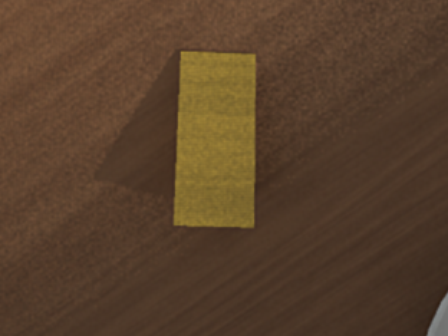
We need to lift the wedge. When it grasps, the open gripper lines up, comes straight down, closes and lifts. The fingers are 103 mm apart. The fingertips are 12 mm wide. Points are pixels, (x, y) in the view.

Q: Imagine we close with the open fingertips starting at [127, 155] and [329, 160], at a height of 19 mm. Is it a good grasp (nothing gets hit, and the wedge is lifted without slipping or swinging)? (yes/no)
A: yes
